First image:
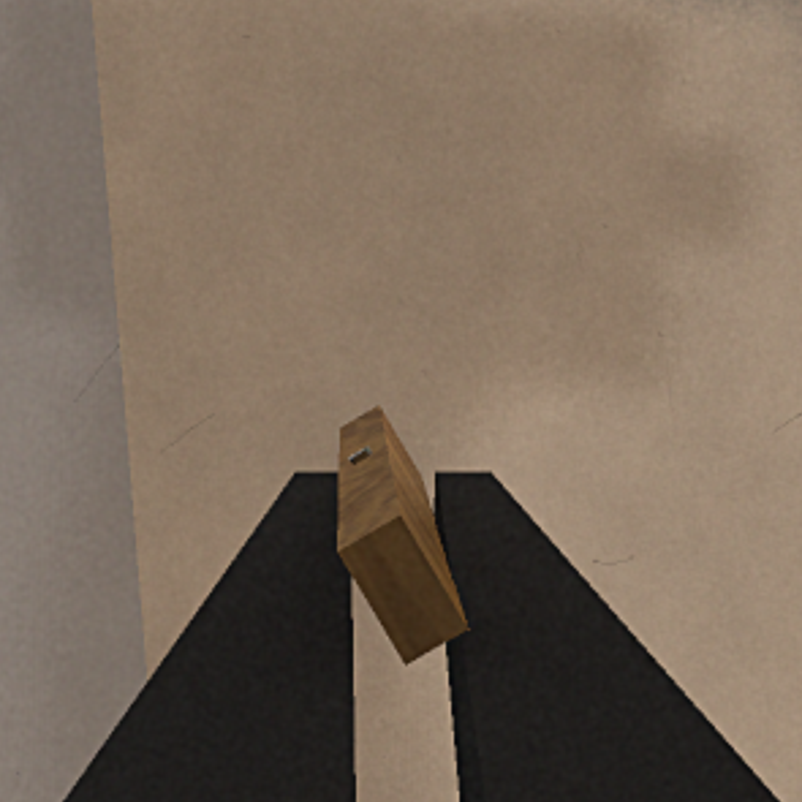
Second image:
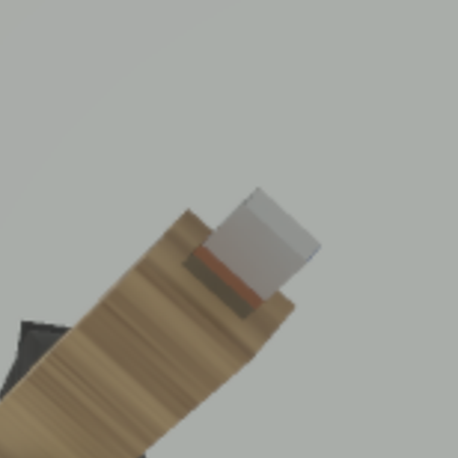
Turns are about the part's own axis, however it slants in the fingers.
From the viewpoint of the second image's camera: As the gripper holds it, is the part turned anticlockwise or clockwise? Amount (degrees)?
Clockwise, 31 deg

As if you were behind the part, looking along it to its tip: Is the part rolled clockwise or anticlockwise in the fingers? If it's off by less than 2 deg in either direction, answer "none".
Anticlockwise

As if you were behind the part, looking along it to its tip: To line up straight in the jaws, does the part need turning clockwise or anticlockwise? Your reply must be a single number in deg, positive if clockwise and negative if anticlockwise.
31

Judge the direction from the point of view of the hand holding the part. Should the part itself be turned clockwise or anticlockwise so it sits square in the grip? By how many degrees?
Clockwise, 31 deg

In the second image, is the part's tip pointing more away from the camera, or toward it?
Toward
